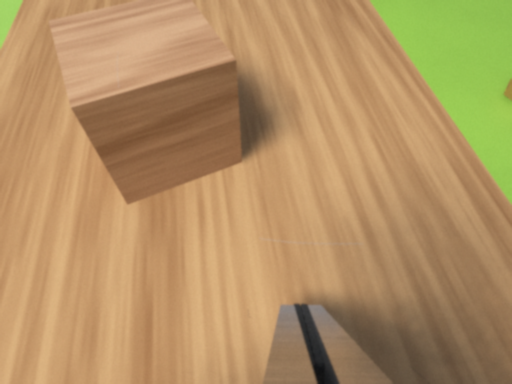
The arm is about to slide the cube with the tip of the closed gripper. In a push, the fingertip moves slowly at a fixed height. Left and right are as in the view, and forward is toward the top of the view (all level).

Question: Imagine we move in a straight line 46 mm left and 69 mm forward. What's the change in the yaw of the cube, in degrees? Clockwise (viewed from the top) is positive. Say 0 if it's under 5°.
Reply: 0
